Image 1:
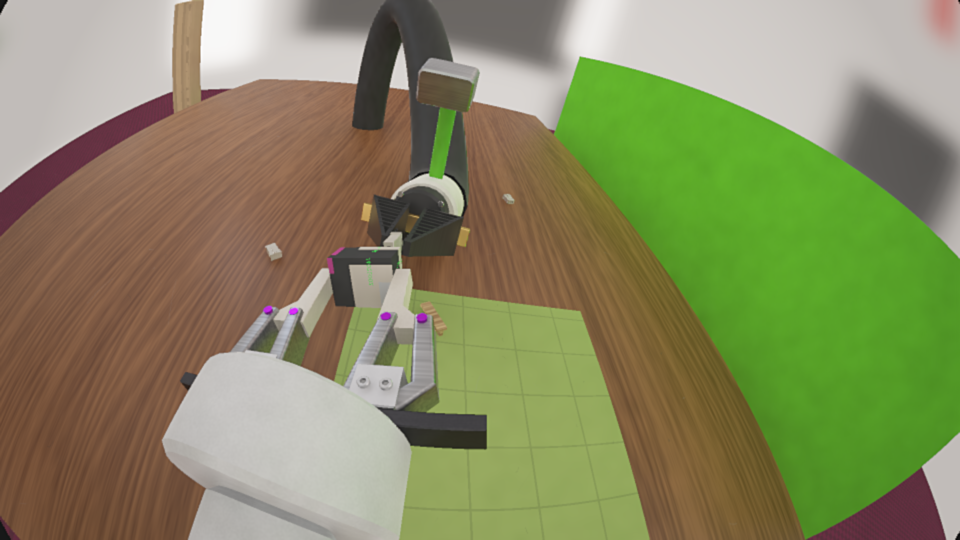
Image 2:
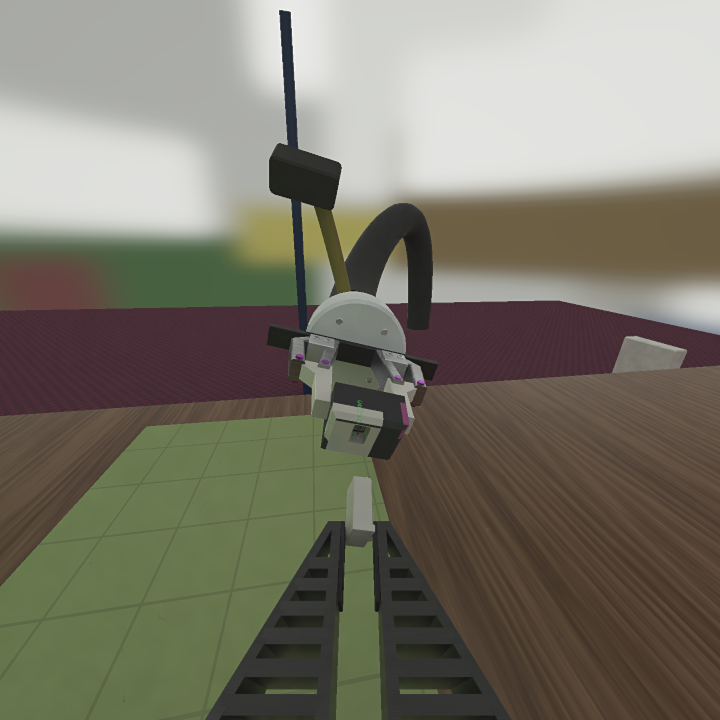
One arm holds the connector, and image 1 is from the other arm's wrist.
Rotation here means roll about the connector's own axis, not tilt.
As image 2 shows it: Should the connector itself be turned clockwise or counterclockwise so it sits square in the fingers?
counterclockwise
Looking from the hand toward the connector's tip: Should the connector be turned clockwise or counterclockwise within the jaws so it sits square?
counterclockwise
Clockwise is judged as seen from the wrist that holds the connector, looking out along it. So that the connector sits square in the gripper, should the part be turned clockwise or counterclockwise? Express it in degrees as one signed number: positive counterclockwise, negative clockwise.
15
